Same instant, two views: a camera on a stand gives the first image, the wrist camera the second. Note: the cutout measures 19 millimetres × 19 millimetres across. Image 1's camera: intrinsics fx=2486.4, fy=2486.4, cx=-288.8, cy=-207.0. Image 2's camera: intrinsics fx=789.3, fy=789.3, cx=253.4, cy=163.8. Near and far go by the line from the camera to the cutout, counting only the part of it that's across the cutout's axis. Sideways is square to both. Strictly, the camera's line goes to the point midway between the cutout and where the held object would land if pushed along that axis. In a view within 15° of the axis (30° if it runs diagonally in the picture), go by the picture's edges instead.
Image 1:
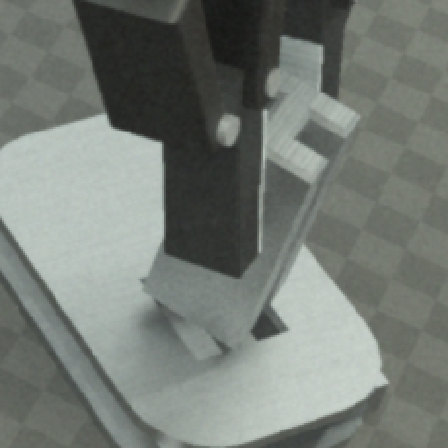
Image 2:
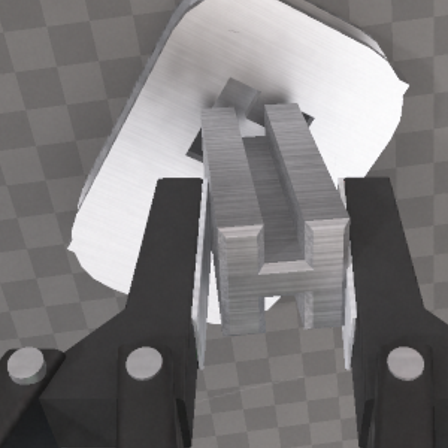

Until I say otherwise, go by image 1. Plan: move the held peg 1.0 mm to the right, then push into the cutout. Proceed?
Not yet. Tilt the held peg's back end 3 degrees to the left and 4 degrees further from the camera, pivoting on its leading end. Twist it 30 degrees clockwise, as seen from its back end. Then make that move, and slide it straight in.
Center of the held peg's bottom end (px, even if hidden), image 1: [212, 290]
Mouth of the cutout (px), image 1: [214, 304]
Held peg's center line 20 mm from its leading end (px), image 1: [242, 219]
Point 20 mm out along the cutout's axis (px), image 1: [239, 226]
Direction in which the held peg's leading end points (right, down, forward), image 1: [-0.12, 0.73, 0.67]
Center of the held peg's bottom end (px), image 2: [249, 148]
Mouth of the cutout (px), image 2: [249, 136]
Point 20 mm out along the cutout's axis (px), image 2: [256, 188]
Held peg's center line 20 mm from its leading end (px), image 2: [262, 194]
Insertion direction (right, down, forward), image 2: [-0.07, -0.49, 0.87]
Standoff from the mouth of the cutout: 2.7 mm
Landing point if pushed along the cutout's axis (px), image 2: [248, 141]
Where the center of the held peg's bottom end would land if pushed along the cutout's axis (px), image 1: [209, 300]
